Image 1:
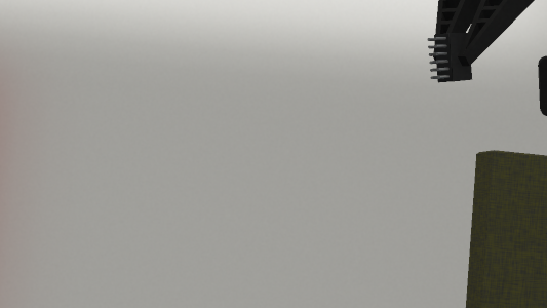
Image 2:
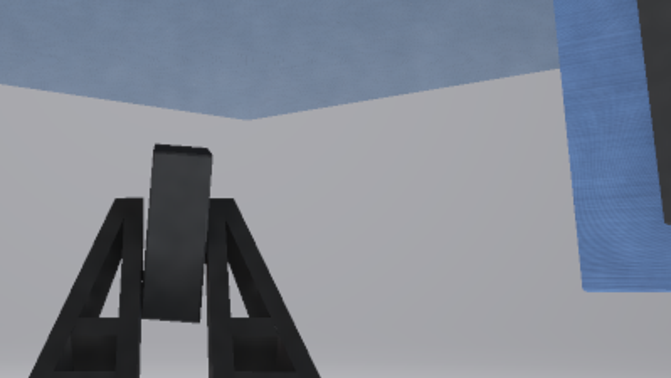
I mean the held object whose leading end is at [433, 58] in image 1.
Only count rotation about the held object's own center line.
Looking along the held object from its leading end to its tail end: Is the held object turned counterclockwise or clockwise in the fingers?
Counterclockwise

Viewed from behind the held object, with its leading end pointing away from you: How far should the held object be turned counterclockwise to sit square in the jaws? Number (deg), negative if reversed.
4

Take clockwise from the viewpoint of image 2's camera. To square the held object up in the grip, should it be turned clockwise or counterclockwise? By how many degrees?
Counterclockwise, 4°
